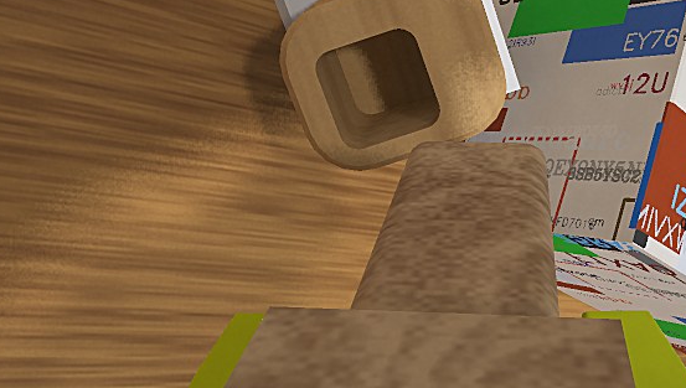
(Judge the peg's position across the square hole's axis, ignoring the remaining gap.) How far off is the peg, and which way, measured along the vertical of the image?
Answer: 6 mm toward the bottom
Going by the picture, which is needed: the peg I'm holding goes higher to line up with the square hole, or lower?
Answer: higher
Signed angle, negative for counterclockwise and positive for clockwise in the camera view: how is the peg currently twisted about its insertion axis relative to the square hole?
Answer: 18°
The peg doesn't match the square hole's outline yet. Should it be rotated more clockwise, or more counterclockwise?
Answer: It should be rotated more counterclockwise.
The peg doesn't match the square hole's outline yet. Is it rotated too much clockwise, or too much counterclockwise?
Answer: It's rotated too much clockwise.
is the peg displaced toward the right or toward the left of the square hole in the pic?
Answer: toward the right
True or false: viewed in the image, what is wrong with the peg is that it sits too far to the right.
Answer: True
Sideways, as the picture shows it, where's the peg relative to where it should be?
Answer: Too far right
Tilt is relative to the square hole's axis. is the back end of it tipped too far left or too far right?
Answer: left
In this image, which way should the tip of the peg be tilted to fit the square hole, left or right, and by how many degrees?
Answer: Left, 5 degrees
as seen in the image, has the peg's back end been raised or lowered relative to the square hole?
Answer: it's been lowered.
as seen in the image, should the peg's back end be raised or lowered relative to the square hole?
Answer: it should be raised.
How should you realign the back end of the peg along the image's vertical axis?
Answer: Tilt it up
